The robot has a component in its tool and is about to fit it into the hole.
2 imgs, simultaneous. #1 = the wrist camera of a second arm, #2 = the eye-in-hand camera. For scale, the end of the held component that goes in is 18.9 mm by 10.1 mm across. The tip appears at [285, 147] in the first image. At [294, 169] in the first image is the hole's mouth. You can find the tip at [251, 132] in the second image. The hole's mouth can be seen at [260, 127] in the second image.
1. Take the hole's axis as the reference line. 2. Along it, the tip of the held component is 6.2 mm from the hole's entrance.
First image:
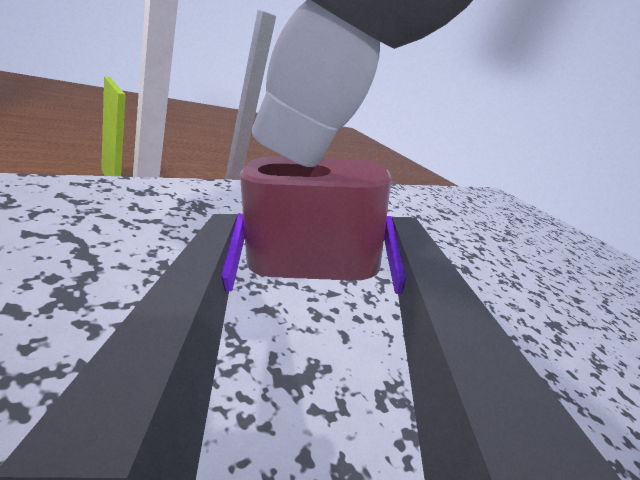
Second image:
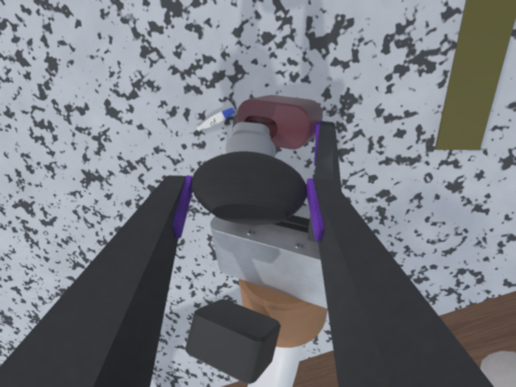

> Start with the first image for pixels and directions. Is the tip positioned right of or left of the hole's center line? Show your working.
Tip at [285, 147], hole at [294, 169]
Gap along the axis ≈ 6.2 mm
Pushed straight in, it lands at [285, 171]
Its miss has a component of 8.5 px left
Scale that way ≈ 3.82 px/mm
Offset = 8.5 / 3.82 = 2.2 mm
So: left
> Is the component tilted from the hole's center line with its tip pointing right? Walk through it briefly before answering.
Tip at [285, 147]
30 mm back along its center line: [342, 26]
If it were straight, that would be at [283, 8]
The difference has a component of 57.5 px right
At about 4.73 px/mm, that's 57.5 / 4.73 = 12.2 mm
Its tail end leans asin(12.2 / 30) = 24° that way, so its tip points left
So: no
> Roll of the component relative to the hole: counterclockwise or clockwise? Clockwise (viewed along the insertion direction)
clockwise
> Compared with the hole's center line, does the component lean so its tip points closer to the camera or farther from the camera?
farther
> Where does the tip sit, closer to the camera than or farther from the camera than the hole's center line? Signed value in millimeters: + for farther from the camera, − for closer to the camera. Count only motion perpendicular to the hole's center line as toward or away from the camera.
-1.5
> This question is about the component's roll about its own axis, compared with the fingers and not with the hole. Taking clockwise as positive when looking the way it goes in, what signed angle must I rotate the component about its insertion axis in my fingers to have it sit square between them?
-4°
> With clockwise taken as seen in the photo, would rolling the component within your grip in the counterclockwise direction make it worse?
No
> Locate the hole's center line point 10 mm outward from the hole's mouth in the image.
[294, 131]
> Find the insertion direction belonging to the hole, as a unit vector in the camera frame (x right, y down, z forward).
[-0.03, 0.88, 0.47]
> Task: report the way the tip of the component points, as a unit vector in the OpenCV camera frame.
[-0.44, 0.70, 0.56]
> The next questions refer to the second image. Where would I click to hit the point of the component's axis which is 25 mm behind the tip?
[250, 153]
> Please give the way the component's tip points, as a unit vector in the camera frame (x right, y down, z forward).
[-0.01, -0.55, 0.84]
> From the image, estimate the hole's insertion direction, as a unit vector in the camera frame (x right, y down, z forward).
[0.41, -0.36, 0.84]
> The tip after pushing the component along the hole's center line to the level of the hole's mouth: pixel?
[256, 129]
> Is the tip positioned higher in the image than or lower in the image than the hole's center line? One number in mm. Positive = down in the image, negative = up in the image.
0.5
